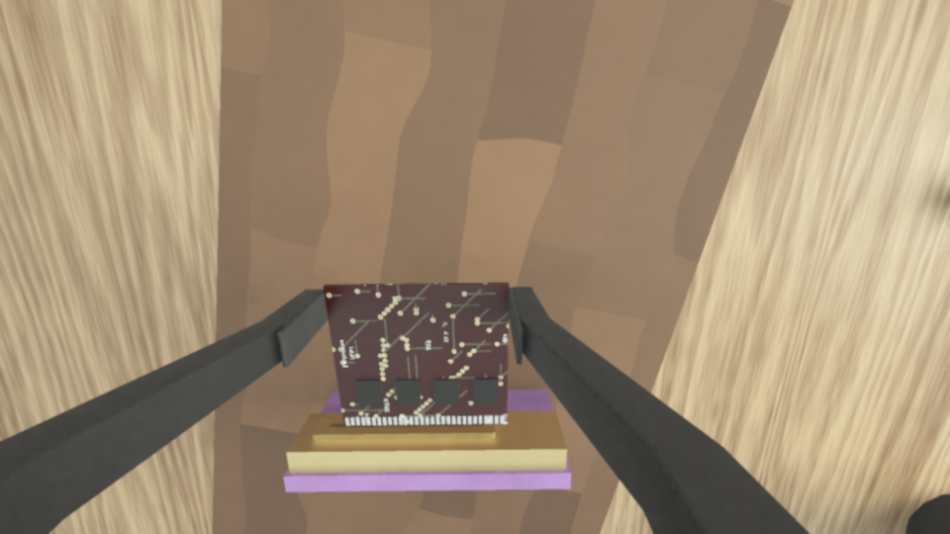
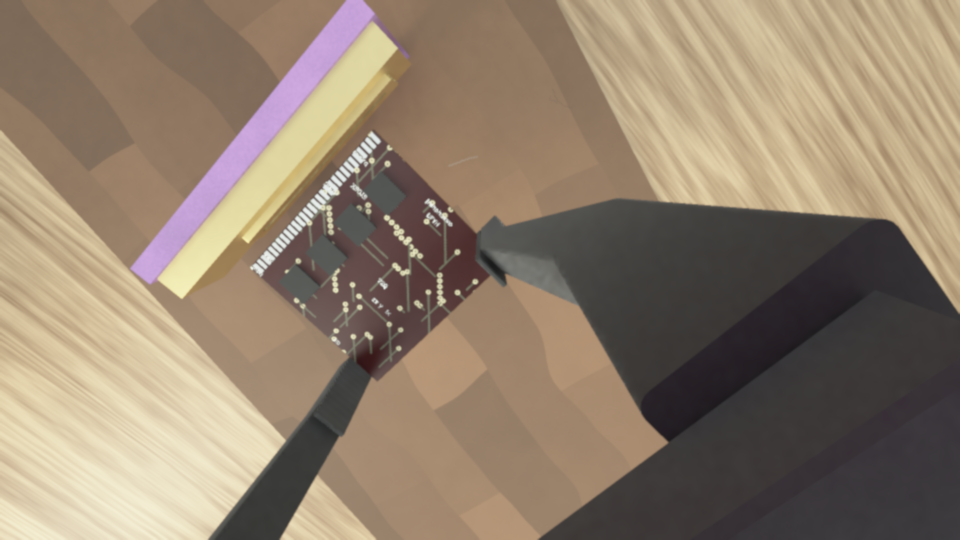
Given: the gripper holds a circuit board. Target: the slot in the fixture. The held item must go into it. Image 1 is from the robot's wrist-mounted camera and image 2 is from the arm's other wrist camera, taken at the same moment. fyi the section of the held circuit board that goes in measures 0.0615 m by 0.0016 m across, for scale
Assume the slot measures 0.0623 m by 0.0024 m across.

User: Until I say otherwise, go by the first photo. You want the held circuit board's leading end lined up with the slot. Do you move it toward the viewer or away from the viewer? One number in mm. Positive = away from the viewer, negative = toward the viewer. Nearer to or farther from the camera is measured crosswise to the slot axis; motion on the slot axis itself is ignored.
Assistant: 9.5

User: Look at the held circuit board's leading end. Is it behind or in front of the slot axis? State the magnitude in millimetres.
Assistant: in front, 9.5 mm

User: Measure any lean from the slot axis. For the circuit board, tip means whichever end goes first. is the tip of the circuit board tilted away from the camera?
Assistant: yes

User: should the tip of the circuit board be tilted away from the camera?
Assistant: no

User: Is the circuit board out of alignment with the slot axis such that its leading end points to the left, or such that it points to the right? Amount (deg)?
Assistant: right, 1°

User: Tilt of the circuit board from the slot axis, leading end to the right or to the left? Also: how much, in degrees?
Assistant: right, 1°
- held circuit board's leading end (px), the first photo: (425, 423)
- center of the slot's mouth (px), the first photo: (405, 424)
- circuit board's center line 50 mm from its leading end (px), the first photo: (417, 303)
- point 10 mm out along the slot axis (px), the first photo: (404, 403)
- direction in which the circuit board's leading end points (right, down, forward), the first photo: [0.01, 0.93, 0.36]
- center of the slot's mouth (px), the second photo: (322, 165)
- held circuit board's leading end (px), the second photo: (309, 201)
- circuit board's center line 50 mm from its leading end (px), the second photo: (423, 309)
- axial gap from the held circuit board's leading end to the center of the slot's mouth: 6.1 mm
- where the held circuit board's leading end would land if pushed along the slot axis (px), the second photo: (294, 187)
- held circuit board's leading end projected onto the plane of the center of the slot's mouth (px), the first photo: (426, 437)

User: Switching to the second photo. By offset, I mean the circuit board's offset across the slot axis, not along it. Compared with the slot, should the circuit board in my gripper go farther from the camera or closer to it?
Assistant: It should go farther from the camera.

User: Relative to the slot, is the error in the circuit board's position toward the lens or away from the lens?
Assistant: Toward the lens

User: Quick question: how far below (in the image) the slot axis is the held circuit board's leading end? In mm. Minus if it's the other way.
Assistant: 11.2

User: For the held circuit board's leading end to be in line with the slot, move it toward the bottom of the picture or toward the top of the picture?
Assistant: up
